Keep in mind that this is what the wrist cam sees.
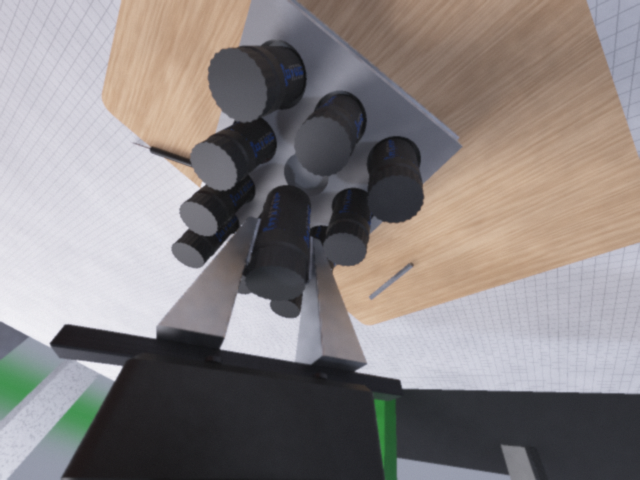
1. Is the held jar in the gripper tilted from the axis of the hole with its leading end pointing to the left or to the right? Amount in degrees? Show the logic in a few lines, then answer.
Leading end at (288, 202)
50 mm back along its center line: (279, 260)
If it were straight, that would be at (256, 252)
The difference has a component of 20.5 px to the right
At about 1.91 px/mm, that's 20.5 / 1.91 = 10.7 mm
Its rear end leans asin(10.7 / 50) = 12° that way, so its leading end points to the left
Answer: Left, 12°
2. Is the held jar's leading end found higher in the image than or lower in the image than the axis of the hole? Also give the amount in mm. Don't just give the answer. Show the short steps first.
Leading end at (288, 202), hole at (305, 175)
Gap along the axis ≈ 35.2 mm
Pushed straight in, it lands at (303, 180)
Its miss has a component of 4.7 px toward the bottom of the picture
Scale that way ≈ 1.24 px/mm
Offset = 4.7 / 1.24 = 3.8 mm
Answer: Lower, 3.8 mm
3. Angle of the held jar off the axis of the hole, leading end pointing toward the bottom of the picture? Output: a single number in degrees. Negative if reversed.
-5
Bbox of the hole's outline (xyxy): [283, 152, 328, 196]
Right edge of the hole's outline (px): (328, 177)
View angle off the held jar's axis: 36°
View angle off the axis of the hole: 28°
